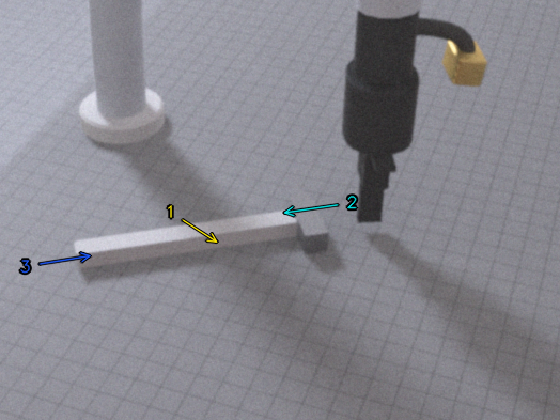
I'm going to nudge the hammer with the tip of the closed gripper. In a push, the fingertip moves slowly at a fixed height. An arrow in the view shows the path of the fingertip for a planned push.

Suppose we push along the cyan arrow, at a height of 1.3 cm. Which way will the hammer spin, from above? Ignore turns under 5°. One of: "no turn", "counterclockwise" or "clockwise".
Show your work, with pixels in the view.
The push goes from (337, 204) to (285, 212).
In the view, it goes mostly left.
The center of mass is at (290, 223).
The push's line passes above the center of mass.
Pushing left, above the center of mass, turns it counterclockwise.
Answer: counterclockwise
